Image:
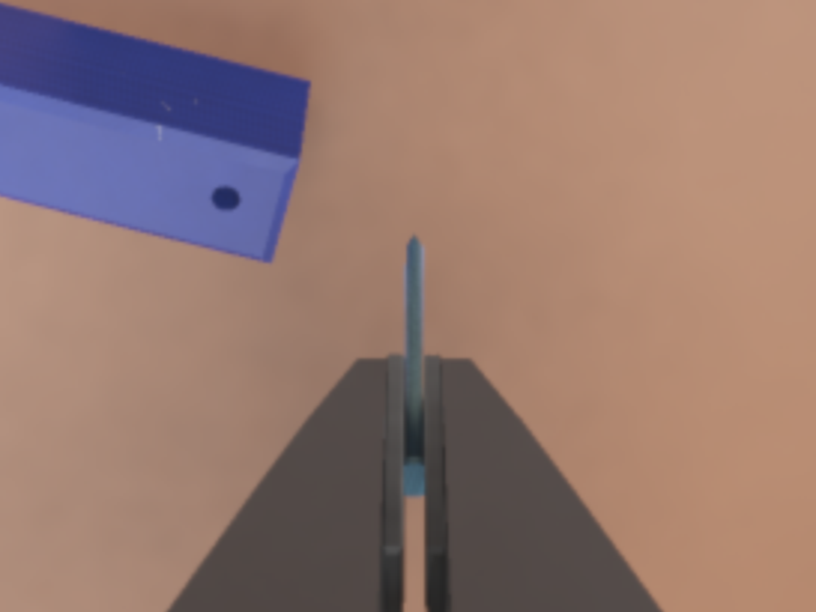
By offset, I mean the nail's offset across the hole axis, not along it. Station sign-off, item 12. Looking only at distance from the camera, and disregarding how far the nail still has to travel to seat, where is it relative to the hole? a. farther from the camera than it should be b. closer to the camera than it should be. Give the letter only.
b

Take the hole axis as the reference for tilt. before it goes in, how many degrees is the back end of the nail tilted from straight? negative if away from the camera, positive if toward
-2°

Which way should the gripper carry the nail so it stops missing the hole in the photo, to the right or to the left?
It should carry it to the left.
